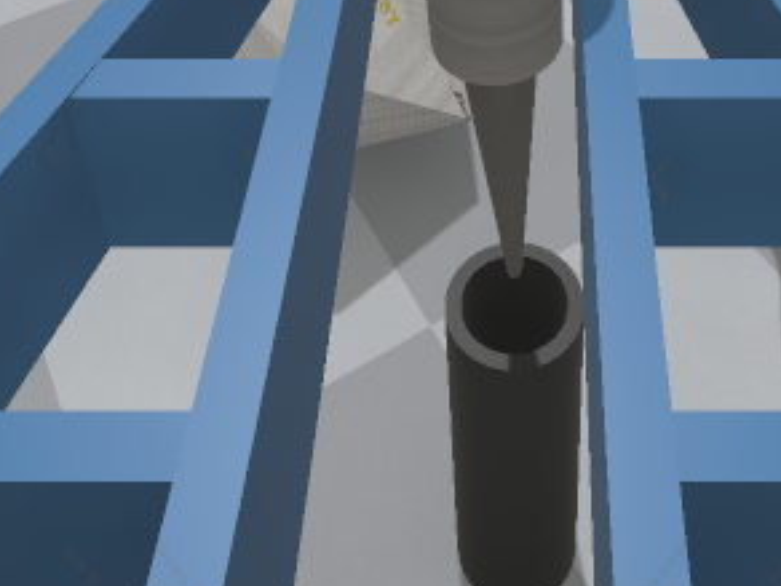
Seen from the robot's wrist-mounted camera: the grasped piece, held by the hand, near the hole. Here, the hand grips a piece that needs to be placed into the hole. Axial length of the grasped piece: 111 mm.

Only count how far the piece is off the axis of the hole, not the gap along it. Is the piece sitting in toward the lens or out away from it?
out
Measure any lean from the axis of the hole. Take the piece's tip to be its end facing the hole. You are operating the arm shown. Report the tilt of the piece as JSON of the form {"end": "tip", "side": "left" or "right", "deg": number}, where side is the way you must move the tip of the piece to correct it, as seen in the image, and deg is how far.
{"end": "tip", "side": "left", "deg": 2}
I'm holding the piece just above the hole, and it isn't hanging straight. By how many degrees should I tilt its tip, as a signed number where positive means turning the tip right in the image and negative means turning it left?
-2°
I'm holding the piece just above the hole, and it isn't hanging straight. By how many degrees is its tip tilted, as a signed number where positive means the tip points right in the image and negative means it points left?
2°
